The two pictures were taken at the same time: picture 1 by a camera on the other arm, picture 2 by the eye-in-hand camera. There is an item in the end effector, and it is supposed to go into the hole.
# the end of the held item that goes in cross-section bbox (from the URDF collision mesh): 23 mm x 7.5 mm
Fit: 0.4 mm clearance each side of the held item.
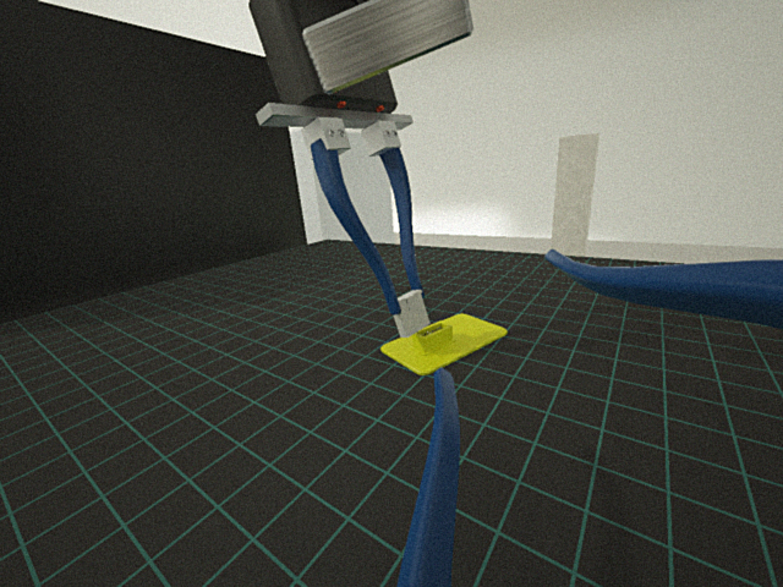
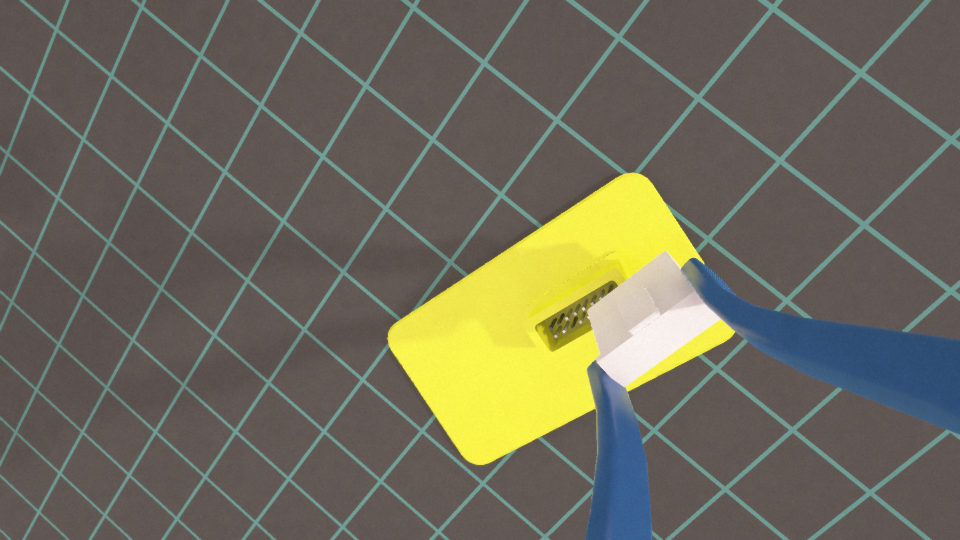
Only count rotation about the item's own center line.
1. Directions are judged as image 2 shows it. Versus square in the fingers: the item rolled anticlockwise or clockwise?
Clockwise
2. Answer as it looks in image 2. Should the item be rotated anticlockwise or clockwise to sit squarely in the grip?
Anticlockwise
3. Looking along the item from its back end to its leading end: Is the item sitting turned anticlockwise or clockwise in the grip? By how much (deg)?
Clockwise, 11°
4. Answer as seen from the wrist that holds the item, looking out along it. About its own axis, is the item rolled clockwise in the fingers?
Yes
